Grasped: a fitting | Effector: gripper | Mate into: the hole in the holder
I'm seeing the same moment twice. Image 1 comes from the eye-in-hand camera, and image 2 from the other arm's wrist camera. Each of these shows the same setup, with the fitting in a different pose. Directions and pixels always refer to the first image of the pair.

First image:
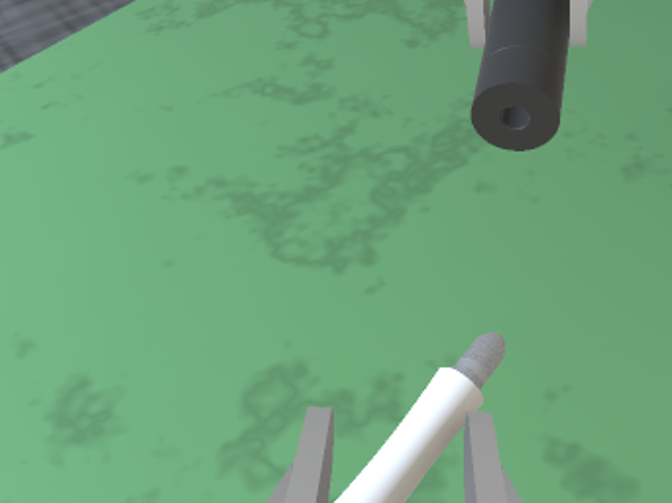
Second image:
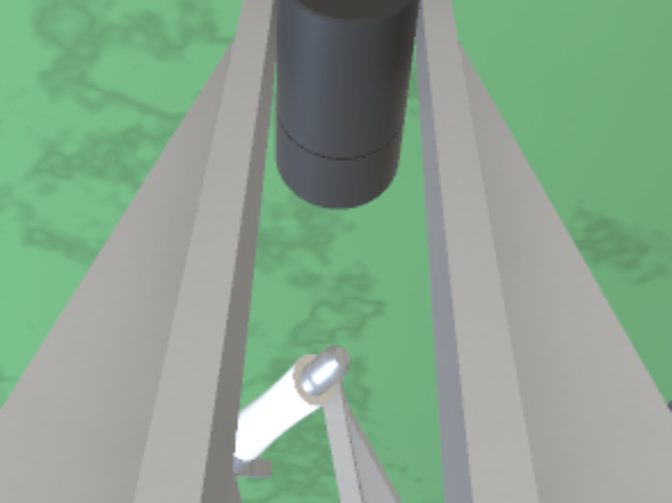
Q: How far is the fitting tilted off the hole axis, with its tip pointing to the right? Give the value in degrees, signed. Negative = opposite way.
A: 26
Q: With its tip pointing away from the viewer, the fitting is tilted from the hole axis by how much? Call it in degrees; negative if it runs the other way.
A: -6
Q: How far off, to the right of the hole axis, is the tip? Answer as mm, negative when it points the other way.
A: 2.7
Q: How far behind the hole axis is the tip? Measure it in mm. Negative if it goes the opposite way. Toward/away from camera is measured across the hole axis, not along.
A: -2.4
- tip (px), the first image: (497, 338)
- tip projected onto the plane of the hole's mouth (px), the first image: (530, 110)

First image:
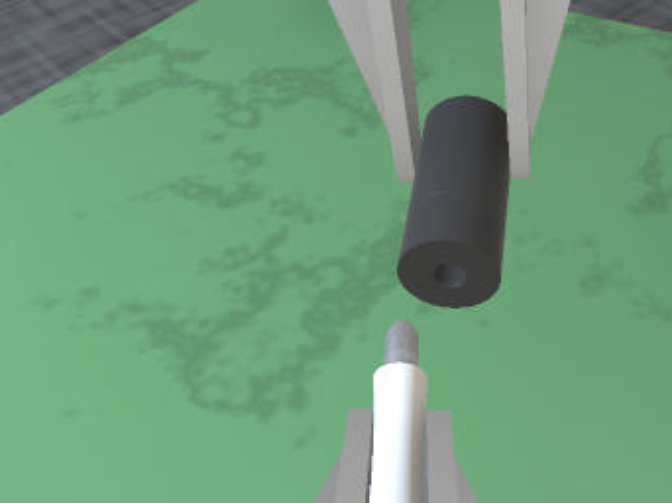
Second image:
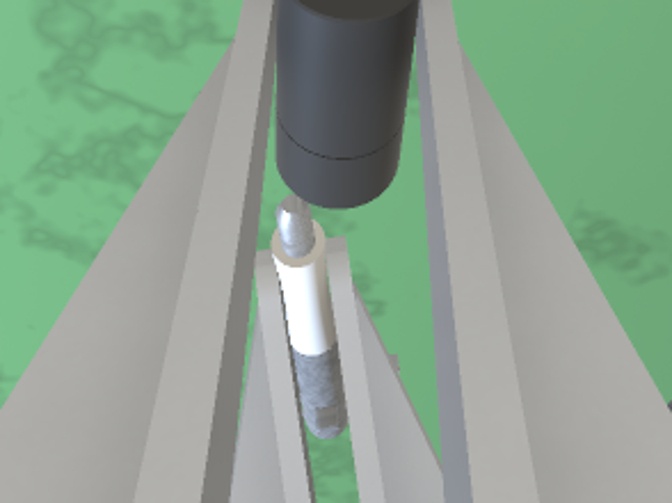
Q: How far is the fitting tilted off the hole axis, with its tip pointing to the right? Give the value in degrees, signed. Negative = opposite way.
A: -6
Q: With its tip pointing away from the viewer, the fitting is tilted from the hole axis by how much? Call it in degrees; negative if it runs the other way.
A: 1
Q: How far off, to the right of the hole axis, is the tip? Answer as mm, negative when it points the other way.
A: -6.0
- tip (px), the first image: (402, 325)
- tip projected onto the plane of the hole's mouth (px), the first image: (411, 271)

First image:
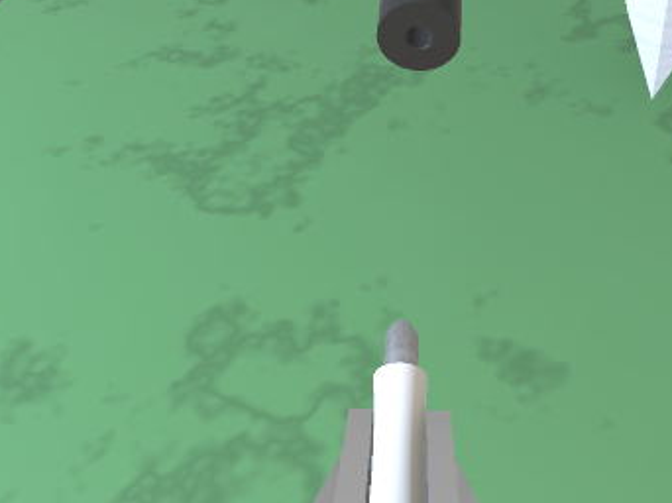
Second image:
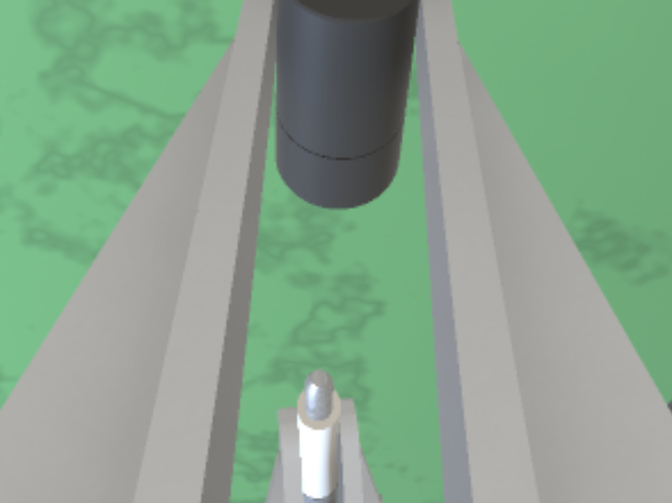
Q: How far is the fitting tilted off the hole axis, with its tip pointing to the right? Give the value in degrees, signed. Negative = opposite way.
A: -1
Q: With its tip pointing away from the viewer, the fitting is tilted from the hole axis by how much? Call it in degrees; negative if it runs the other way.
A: 3
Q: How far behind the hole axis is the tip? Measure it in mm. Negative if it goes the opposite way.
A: 2.0
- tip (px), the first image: (402, 325)
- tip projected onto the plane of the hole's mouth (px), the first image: (418, 45)

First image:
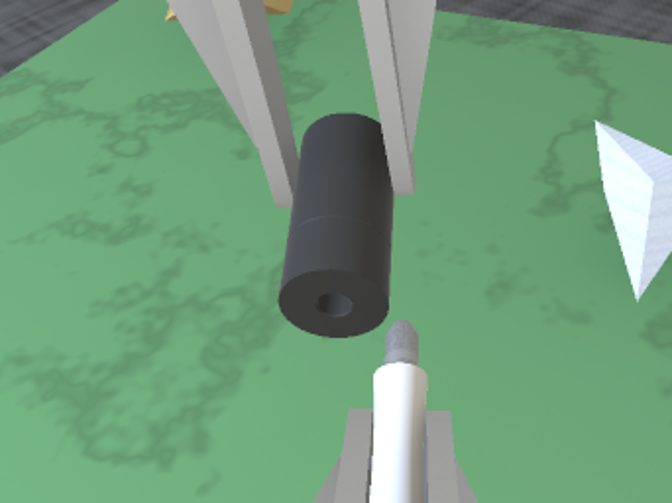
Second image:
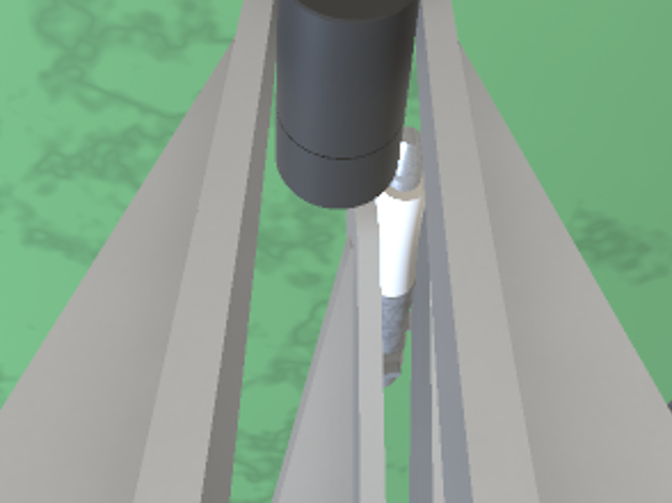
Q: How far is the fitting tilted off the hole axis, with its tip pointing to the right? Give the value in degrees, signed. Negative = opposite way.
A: 0
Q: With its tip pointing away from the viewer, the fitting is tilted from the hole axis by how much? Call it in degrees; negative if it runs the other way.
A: 0
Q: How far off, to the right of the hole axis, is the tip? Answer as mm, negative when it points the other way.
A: 10.7
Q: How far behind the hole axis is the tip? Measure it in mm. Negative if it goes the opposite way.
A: 2.0
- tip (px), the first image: (402, 325)
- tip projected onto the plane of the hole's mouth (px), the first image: (402, 317)
